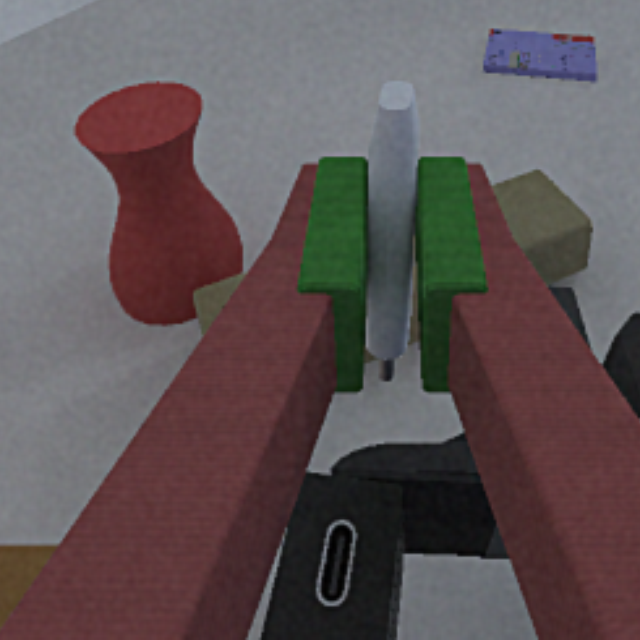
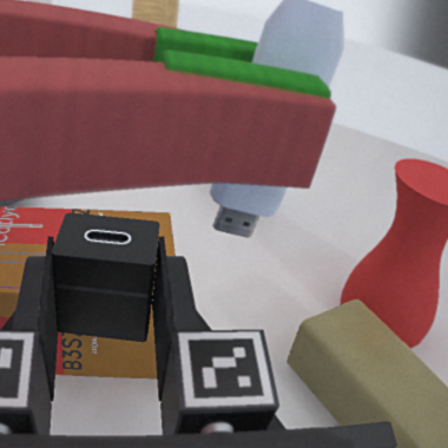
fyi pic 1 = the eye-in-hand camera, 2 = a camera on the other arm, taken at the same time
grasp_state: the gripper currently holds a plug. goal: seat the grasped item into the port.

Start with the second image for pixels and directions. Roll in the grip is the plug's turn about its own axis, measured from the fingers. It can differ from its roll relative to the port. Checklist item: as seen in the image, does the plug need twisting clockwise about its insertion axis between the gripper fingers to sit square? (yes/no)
No

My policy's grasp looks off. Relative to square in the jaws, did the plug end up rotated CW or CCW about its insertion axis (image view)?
CW

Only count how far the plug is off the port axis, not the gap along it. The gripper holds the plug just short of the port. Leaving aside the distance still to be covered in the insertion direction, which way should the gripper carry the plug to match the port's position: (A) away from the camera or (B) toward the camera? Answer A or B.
A

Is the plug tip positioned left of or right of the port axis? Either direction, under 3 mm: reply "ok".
Right
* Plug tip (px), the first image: (388, 361)
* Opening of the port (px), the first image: (336, 561)
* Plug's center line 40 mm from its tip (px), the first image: (394, 142)
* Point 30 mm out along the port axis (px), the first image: (323, 431)
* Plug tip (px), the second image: (231, 231)
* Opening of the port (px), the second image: (107, 236)
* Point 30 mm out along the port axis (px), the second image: (110, 105)
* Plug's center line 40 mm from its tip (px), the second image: (302, 42)
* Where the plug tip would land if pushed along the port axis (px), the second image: (226, 259)
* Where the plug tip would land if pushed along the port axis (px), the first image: (388, 388)

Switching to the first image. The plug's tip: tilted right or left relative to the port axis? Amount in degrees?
Left, 2.9°
